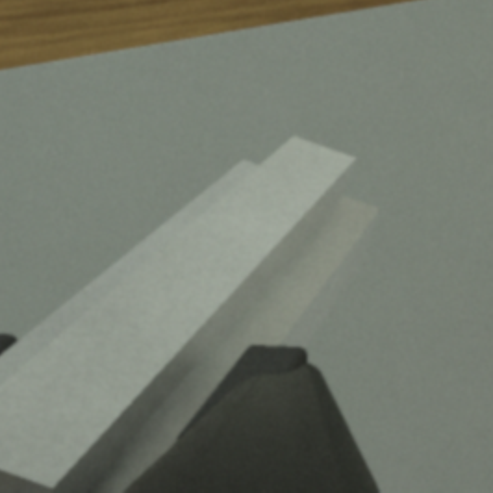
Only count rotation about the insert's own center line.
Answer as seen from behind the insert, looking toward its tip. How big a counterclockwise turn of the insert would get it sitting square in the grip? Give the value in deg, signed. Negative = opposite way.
17.3
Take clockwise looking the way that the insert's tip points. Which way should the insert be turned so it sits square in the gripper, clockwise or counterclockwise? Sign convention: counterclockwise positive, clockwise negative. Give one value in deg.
17.3
